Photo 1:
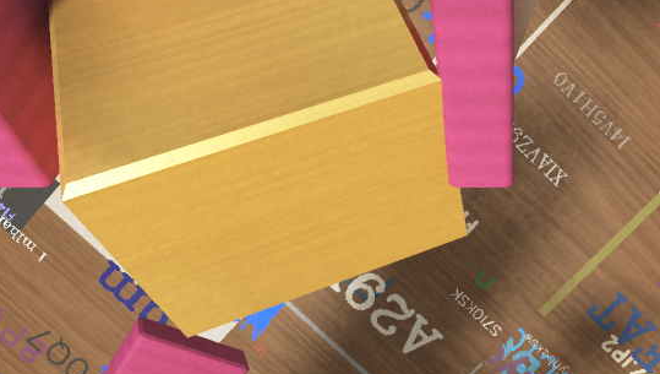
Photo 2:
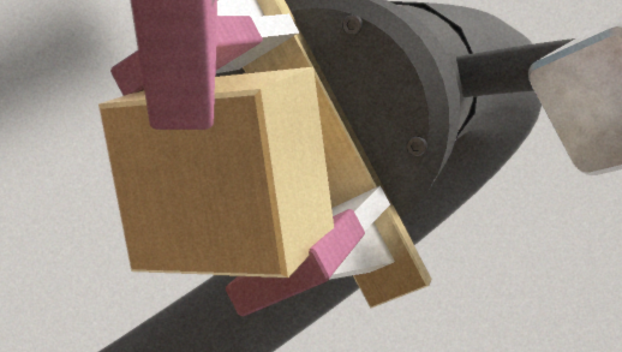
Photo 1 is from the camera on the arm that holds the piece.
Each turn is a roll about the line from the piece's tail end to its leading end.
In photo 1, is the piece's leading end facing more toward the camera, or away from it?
Away
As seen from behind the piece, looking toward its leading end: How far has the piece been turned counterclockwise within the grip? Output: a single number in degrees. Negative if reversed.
23
